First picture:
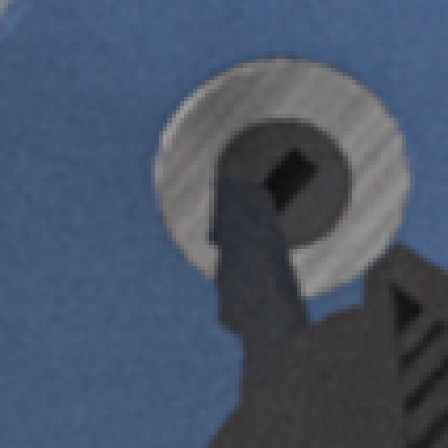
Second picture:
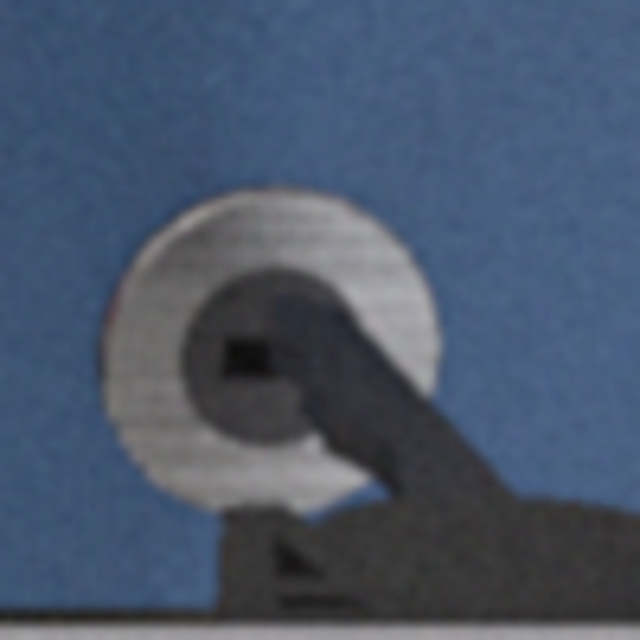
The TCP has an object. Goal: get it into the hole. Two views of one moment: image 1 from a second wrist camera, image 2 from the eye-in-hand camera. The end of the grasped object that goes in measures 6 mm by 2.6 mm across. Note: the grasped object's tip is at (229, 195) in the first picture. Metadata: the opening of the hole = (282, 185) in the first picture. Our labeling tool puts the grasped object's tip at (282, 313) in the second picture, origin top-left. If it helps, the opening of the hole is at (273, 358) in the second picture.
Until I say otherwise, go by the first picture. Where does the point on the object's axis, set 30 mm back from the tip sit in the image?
(282, 395)

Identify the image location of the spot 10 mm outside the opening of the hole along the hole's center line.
(285, 228)

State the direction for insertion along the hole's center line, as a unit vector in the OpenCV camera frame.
[0.00, -0.32, 0.95]

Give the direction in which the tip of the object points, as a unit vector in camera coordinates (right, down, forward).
[-0.12, -0.39, 0.91]

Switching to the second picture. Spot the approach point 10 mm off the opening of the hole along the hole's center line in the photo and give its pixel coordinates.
(322, 398)

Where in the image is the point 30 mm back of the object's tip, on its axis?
(465, 531)

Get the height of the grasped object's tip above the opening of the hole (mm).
6.6 mm

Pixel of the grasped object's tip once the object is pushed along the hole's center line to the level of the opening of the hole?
(251, 291)

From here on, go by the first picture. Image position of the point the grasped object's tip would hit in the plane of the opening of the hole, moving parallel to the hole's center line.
(230, 168)

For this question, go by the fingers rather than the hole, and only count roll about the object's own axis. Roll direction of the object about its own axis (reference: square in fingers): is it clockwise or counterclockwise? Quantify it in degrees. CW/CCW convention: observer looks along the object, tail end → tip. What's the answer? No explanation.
clockwise, 0.1 degrees

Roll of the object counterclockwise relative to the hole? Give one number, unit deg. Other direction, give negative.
0.0

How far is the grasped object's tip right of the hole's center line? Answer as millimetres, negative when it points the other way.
-4.4

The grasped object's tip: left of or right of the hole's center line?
left

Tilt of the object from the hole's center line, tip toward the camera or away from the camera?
toward

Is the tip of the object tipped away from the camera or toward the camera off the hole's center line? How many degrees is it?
toward, 4.7 degrees

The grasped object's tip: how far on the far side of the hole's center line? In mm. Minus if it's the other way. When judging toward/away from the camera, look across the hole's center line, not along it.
-1.6

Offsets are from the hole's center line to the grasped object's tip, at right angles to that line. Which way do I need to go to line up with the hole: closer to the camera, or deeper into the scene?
Deeper into the scene.

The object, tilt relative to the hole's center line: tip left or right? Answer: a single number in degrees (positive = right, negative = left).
-6.7

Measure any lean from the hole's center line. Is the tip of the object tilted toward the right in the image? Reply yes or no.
no

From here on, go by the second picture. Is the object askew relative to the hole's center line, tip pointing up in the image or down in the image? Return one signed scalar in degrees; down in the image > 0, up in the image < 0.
-8.2
